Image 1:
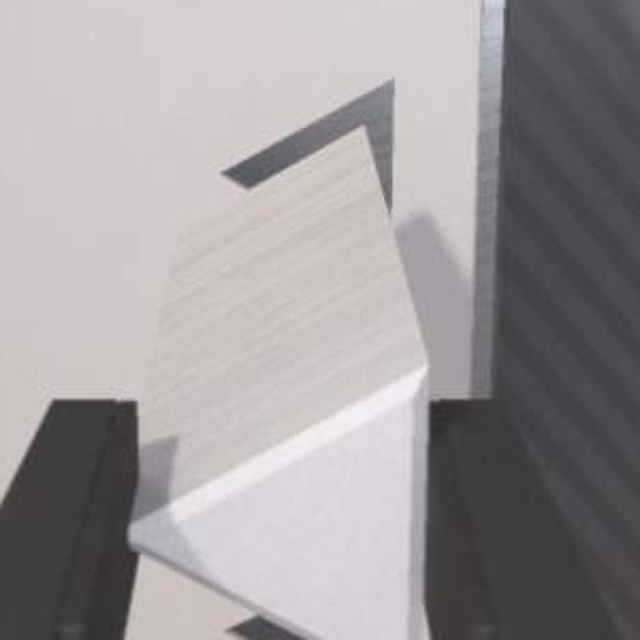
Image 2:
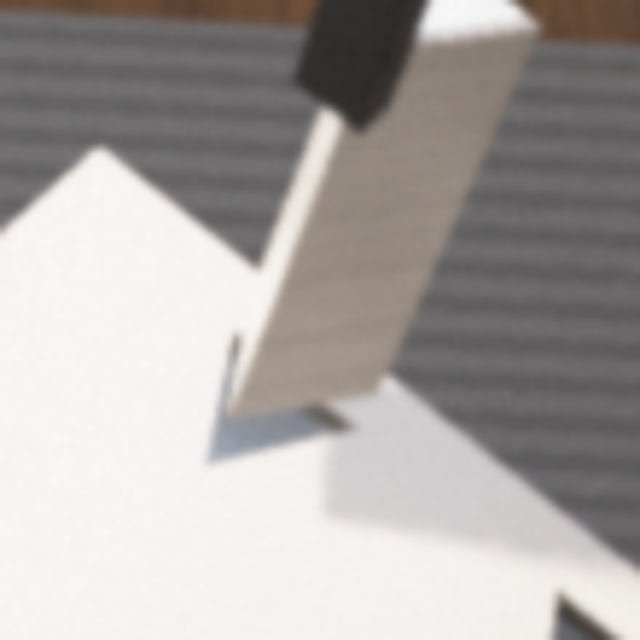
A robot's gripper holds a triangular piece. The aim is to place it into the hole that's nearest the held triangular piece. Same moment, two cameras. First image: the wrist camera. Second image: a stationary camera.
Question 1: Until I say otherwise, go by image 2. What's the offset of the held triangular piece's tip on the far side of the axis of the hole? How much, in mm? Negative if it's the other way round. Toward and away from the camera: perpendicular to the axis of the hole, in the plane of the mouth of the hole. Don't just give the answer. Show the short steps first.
Image 2: leading end at (283, 373), hole at (265, 407)
Image 1: leading end at (301, 226), hole at (334, 177)
Let g be the gap along the axis, d the offset away from image 2's camera, and s the offset to the right in image 2
s ≈ 1.6 mm
In image 2 it looks 6.2 mm out along the axis: 0.5 g + 0.86 d = 6.2
In image 1 it looks 7.5 mm out along the axis: 0.23 g - 0.83 d + 0.51 s = 7.5
Solving: g = 17.8 mm, d = -3.1 mm
Answer: -3.1
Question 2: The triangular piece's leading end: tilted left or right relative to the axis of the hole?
left
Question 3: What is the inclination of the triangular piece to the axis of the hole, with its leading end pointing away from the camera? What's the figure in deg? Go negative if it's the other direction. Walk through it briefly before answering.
Leading end at (283, 373)
50 mm back along its center line: (359, 184)
If it were straight, that would be at (323, 208)
The difference has a component of 33.6 px farther from the camera
At about 5.45 px/mm, that's 33.6 / 5.45 = 6.2 mm
Its rear end leans asin(6.2 / 50) = 7° that way, so its leading end points closer to the camera
Answer: -7
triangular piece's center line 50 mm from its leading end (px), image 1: (308, 350)
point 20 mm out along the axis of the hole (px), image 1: (315, 208)
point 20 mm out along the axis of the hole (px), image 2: (279, 347)
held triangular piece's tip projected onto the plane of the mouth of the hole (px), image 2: (270, 426)
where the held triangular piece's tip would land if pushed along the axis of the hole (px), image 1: (319, 197)
